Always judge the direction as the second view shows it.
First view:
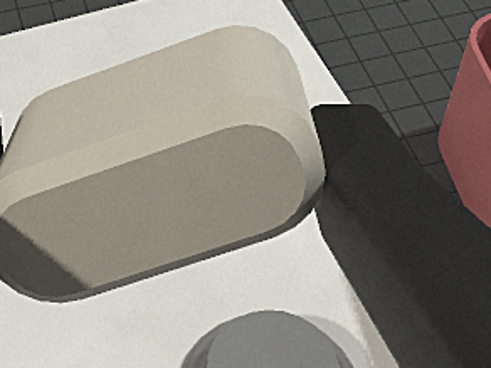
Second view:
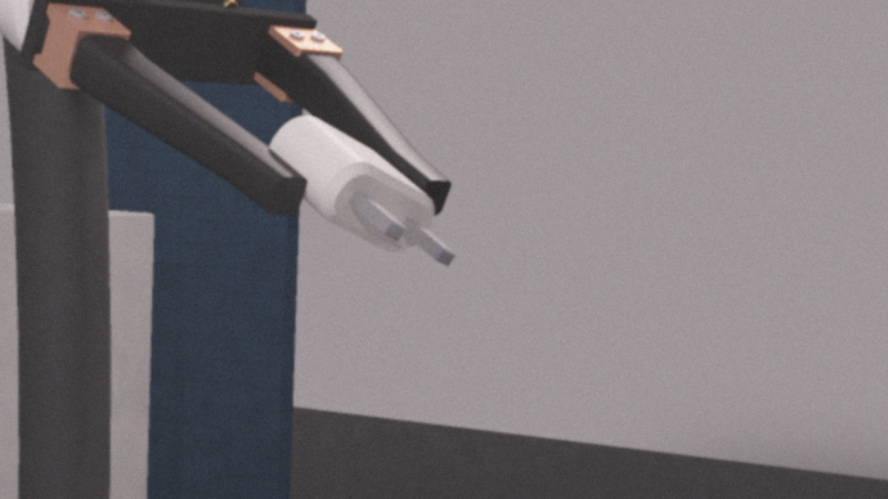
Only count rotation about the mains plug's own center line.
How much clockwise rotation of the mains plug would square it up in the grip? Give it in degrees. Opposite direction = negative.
-21.1
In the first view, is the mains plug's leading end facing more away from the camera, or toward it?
away
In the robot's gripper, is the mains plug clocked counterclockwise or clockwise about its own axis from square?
clockwise
